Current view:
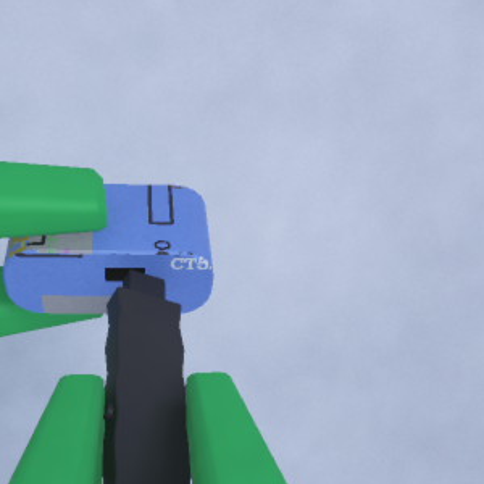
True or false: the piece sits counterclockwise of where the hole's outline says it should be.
False.
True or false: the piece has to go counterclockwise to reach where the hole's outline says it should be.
True.
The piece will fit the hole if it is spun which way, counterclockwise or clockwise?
counterclockwise
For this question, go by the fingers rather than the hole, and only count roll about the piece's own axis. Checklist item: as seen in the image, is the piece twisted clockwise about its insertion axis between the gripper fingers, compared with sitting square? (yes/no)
Yes
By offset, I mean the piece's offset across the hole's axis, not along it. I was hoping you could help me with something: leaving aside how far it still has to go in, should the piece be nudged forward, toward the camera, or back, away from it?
forward
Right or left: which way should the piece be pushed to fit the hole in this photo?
It should be pushed to the left.
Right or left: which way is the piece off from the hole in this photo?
It's off to the right.
